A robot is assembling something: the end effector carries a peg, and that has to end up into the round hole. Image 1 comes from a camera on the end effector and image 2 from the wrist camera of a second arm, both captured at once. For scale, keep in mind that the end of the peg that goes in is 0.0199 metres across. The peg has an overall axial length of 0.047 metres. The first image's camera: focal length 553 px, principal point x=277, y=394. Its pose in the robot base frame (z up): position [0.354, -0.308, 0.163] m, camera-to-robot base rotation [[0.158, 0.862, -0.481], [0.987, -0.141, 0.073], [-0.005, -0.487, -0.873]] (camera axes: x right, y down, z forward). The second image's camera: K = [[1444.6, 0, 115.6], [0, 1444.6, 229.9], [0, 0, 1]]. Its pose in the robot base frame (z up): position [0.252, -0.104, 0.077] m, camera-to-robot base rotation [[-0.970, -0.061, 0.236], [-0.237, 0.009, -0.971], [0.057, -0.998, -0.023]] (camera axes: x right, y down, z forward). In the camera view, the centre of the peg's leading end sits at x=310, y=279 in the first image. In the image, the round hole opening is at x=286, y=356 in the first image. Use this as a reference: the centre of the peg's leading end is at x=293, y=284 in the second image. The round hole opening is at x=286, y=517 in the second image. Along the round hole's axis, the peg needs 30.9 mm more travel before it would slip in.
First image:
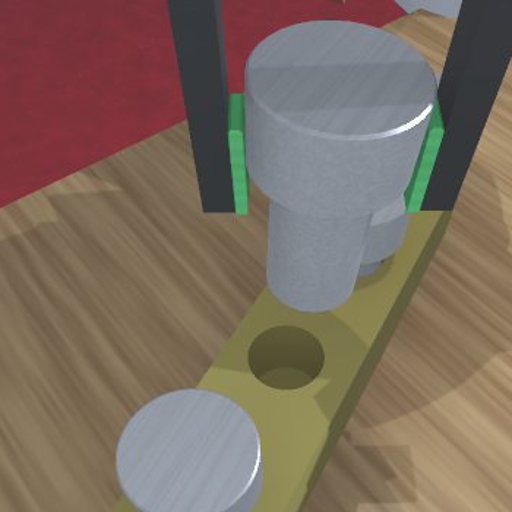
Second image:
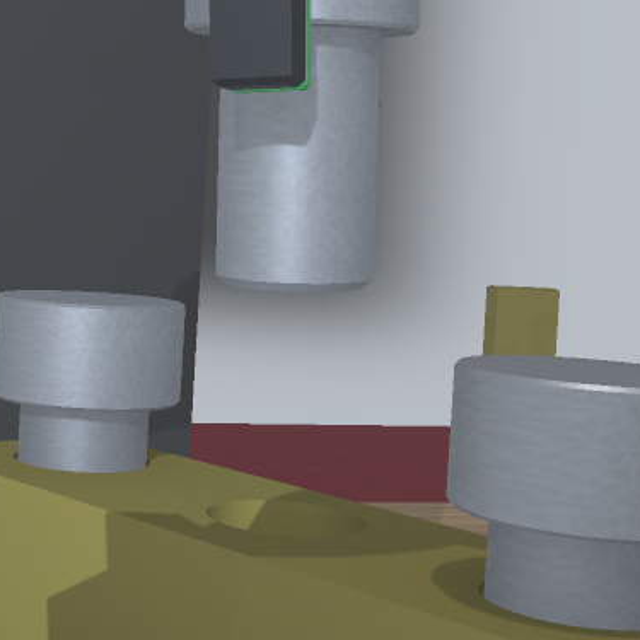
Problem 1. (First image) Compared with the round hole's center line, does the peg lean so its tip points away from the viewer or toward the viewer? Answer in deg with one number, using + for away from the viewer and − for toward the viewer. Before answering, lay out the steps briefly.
If it were straight, the peg would be seen about 41° from end-on
It's seen about 40° from end-on
Its top leans 41 - 40 = 1° toward the viewer, so its tip points away from the viewer
So: +1

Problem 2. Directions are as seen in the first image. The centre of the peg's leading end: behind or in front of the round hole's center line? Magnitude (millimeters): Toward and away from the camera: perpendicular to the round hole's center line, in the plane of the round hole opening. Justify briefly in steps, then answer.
The first image: tip at x=310, y=279, round hole at x=286, y=356
The second image: tip at x=293, y=284, round hole at x=286, y=517
Let g be the gap along the axis, d the offset away from the first image's camera, and s the offset to the right in the first image
s ≈ 5.2 mm
In the first image it looks 17.5 mm out along the axis: 0.55 g + 0.84 d - 0.03 s = 17.5
In the second image it looks 29.1 mm out along the axis: 0.98 g - 0.07 d - 0.2 s = 29.1
Solving: g = 30.8 mm, d = 0.8 mm
So: 0.8 mm behind

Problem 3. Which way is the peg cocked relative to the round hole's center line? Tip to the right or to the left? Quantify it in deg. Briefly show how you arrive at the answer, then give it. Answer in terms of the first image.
Tip at x=310, y=279
30 mm back along its center line: x=327, y=169
If it were straight, that would be at x=318, y=166
The difference has a component of 9.2 px to the right
At about 5.62 px/mm, that's 9.2 / 5.62 = 1.6 mm
Its top leans asin(1.6 / 30) = 3° that way, so its tip points to the left
So: 3° left

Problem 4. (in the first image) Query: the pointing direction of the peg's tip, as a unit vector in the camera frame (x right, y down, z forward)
[-0.05, 0.47, 0.88]

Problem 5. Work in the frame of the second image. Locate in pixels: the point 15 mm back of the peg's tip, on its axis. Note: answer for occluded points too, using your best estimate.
x=297, y=166

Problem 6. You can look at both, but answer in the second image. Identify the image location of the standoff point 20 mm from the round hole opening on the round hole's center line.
x=295, y=365

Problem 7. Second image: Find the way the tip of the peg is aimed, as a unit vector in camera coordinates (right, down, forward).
[-0.02, 1.00, 0.07]

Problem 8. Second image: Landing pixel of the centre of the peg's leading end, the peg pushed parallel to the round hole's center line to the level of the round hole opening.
x=279, y=525

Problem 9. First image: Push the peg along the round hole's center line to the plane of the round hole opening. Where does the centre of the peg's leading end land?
x=305, y=354
